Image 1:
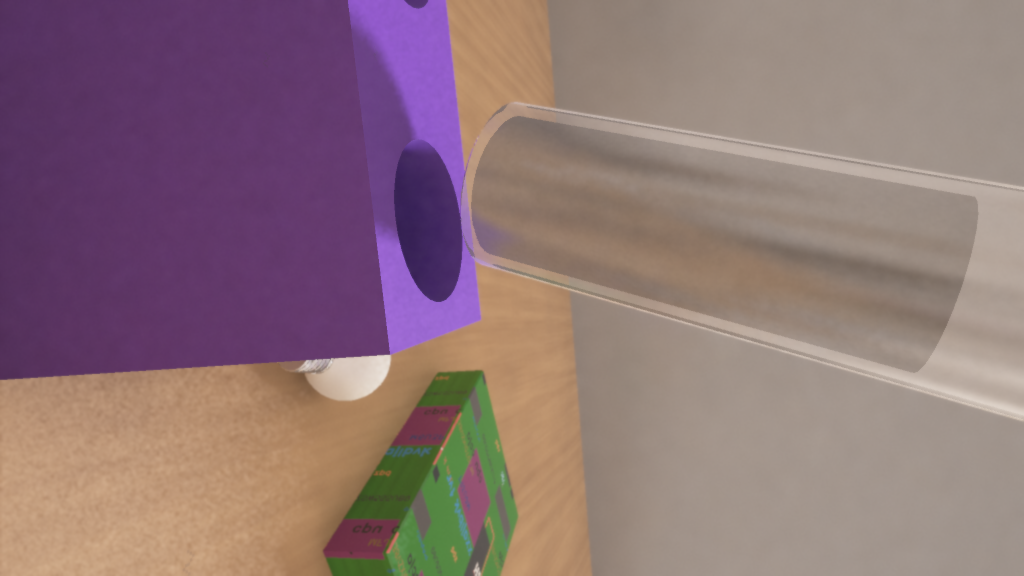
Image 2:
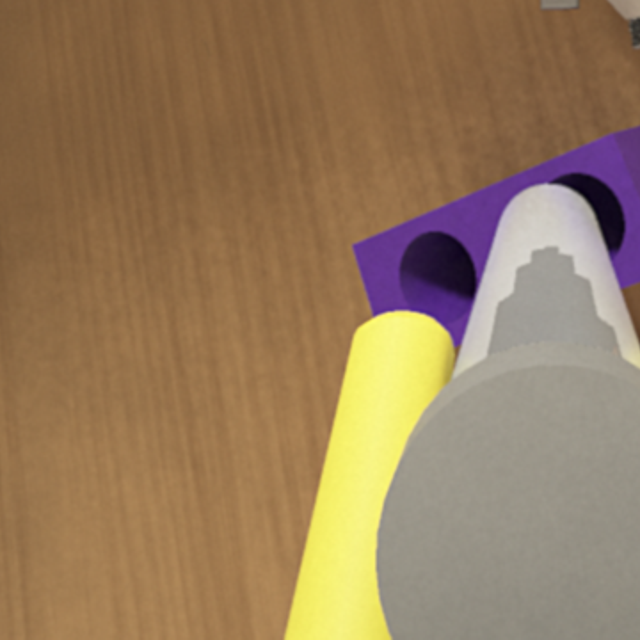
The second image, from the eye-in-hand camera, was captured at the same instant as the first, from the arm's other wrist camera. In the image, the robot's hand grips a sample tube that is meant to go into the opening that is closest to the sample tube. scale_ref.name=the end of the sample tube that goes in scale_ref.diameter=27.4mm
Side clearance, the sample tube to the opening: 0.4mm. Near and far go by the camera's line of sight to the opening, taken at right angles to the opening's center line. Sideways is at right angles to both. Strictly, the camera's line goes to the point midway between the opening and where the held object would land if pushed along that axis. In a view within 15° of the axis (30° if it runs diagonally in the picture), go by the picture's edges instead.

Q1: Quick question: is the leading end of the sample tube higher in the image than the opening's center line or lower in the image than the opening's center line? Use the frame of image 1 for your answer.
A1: Higher
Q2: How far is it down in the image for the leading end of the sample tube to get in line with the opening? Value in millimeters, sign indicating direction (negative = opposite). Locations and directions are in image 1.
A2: 4.5
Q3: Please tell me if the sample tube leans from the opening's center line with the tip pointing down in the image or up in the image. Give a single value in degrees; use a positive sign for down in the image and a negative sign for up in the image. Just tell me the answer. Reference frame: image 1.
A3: -19
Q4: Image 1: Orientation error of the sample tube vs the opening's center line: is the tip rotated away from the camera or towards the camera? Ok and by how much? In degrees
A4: Away, 12 deg
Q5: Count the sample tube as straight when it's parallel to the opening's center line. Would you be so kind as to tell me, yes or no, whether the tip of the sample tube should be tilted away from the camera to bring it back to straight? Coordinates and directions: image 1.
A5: No
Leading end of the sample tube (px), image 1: (499, 185)
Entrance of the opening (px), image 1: (432, 221)
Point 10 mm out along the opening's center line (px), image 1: (486, 214)
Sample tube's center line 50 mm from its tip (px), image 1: (817, 257)
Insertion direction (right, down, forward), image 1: [-0.96, 0.09, 0.28]
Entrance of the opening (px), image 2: (578, 221)
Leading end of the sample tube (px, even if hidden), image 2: (548, 234)
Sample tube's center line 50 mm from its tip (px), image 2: (549, 298)
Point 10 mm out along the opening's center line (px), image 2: (566, 229)
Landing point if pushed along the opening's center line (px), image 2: (564, 225)
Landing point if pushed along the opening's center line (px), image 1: (430, 195)
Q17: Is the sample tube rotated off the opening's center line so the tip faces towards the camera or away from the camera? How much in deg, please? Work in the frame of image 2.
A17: Away, 18 deg
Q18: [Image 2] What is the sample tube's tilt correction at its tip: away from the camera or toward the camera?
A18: The tip needs 18° toward the camera.
